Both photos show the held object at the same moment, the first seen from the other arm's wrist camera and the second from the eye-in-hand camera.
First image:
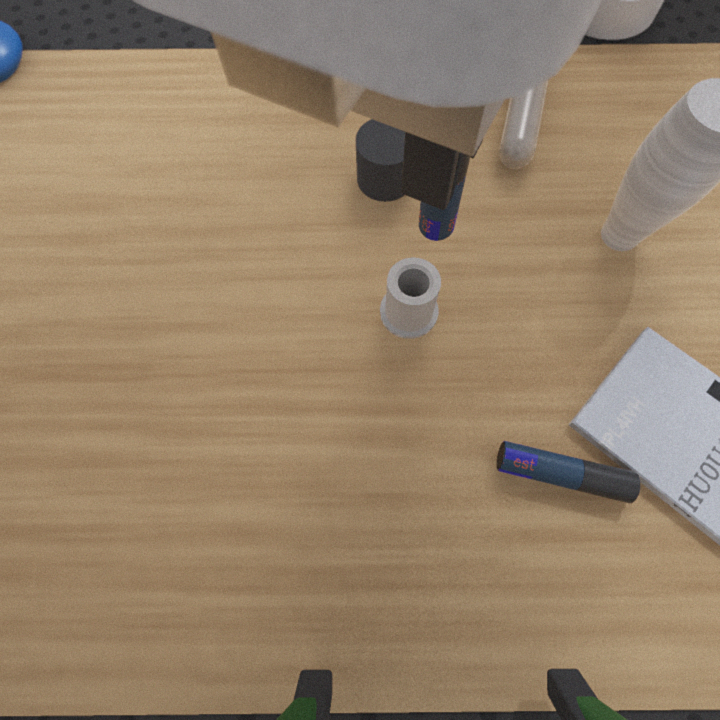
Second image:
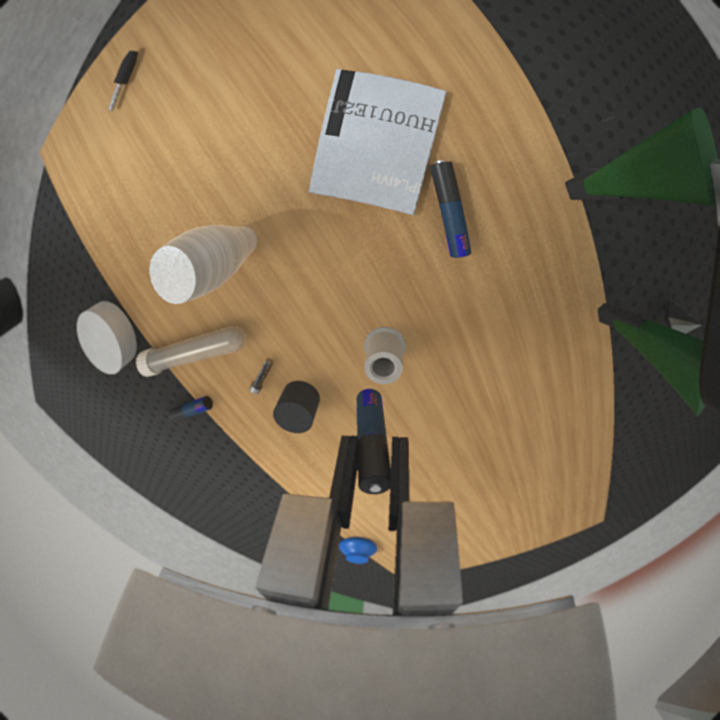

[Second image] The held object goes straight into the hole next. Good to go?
No. Swing the held object's rear end 7° left, pivoting on its tip. Shift the held object 5.1 mm right and 2.0 mm farther from the camera. Then guide it straight in.
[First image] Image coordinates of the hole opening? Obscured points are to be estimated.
(414, 280)
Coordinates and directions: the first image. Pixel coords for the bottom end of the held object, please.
(436, 225)
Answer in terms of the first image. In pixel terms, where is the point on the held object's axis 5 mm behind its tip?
(437, 215)
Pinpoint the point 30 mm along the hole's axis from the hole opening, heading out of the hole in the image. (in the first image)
(422, 226)
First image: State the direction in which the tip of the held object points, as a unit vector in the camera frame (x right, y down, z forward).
[0.06, 0.23, 0.97]
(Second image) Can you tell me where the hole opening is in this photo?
(383, 368)
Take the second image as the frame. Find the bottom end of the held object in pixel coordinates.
(369, 398)
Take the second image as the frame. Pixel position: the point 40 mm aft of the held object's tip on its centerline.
(374, 475)
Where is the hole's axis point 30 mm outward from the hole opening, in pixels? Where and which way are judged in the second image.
(380, 408)
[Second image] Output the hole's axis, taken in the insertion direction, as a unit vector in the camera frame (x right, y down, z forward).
[0.10, -0.52, 0.85]
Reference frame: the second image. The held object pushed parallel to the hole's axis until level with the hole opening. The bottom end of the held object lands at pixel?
(373, 364)
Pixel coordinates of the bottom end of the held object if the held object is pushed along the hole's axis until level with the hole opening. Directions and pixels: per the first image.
(426, 272)
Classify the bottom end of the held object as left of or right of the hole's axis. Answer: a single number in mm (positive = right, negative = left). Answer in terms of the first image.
3.7
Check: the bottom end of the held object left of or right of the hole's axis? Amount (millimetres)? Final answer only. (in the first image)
Right, 3.7 mm
